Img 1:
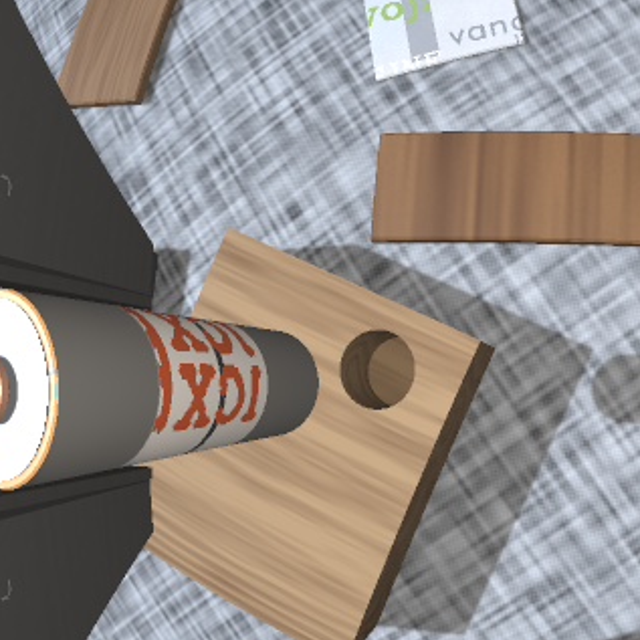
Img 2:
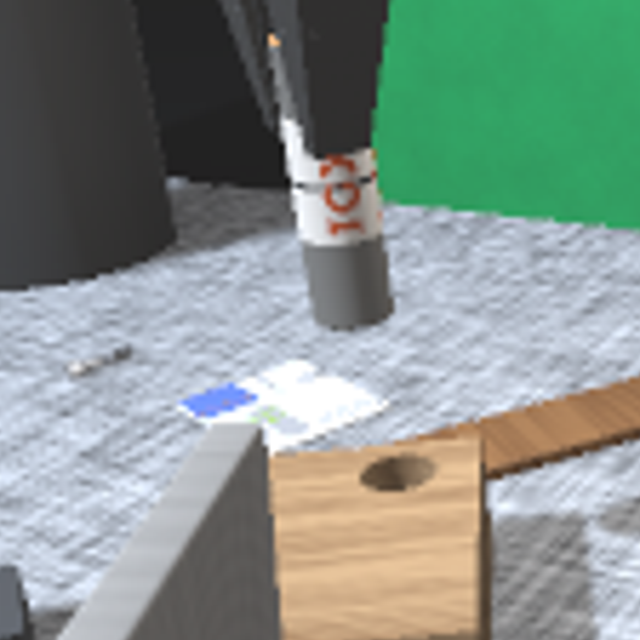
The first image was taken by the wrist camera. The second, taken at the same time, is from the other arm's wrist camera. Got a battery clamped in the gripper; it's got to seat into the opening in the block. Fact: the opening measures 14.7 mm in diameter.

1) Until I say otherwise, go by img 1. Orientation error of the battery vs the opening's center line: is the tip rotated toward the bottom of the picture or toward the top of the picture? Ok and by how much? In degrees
0.9° up
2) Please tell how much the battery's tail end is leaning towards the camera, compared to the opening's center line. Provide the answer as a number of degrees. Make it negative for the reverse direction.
+0.1
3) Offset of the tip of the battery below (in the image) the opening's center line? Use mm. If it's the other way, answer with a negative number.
+3.0
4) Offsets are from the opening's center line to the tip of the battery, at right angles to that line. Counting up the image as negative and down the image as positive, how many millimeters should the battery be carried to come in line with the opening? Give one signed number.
-3.0 mm
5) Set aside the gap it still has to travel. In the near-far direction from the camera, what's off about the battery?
It's too far from the camera.
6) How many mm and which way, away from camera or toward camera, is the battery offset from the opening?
4.7 mm away from the camera.
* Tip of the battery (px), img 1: (272,383)
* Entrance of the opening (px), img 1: (376,369)
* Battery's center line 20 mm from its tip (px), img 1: (195,384)
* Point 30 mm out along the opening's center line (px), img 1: (316,363)
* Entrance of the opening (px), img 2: (398,473)
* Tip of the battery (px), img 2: (354,316)
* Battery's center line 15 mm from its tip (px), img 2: (342,236)
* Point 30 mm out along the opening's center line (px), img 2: (377,327)
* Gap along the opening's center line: 34.3 mm
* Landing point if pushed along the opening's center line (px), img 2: (379,485)
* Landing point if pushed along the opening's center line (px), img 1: (352,384)
